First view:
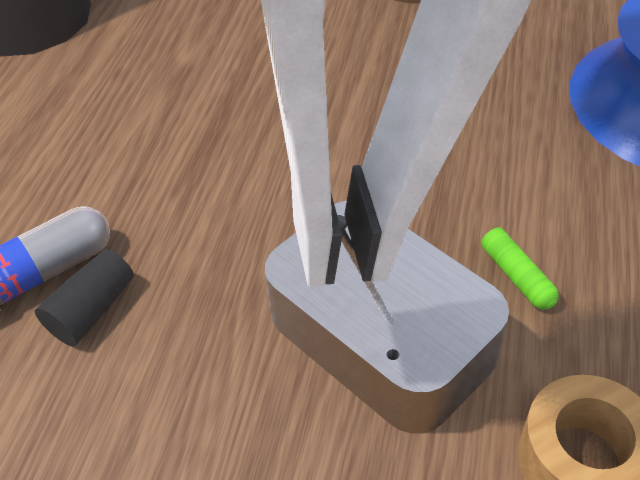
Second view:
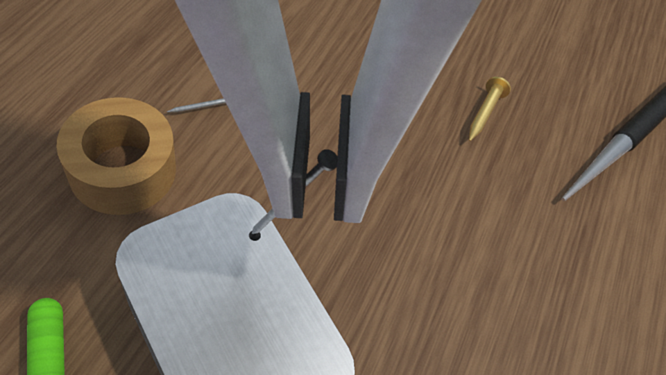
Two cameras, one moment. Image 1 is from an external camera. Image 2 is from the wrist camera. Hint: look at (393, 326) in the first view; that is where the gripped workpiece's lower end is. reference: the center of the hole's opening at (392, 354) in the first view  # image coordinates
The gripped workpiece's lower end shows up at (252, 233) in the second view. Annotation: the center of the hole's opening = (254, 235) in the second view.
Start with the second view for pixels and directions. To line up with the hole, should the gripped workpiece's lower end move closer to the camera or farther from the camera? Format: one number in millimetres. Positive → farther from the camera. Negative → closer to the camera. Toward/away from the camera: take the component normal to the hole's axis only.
3.8

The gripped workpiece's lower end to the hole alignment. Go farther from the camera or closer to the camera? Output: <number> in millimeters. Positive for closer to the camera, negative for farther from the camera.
-3.8

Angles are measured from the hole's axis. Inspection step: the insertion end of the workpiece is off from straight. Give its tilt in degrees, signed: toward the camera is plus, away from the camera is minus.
-3°

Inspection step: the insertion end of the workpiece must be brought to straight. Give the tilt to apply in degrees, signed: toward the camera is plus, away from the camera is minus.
3°

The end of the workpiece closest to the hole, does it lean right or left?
It leans left.

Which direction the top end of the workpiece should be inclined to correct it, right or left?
It should be inclined to the left.

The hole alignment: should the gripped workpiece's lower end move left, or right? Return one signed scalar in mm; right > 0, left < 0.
0.8
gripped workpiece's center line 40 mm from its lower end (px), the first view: (347, 244)
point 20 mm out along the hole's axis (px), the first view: (395, 315)
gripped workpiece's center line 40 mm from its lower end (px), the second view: (312, 175)
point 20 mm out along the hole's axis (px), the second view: (259, 203)
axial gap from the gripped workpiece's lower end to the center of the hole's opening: 8.8 mm
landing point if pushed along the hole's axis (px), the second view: (250, 246)
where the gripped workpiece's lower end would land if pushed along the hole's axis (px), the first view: (392, 343)

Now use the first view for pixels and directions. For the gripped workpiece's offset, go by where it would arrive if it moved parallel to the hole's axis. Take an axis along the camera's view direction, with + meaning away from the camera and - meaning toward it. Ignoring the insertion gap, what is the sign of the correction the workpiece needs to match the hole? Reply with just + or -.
-

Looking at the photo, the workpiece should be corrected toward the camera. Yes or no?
Yes
